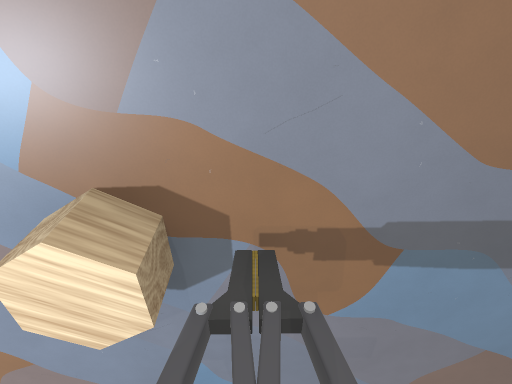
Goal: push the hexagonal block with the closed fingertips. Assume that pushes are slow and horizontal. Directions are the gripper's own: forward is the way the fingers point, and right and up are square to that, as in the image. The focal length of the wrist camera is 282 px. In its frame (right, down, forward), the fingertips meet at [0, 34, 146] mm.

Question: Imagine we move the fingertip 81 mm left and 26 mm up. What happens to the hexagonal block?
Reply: It slides, and turns counterclockwise by about 50° (seen from above).
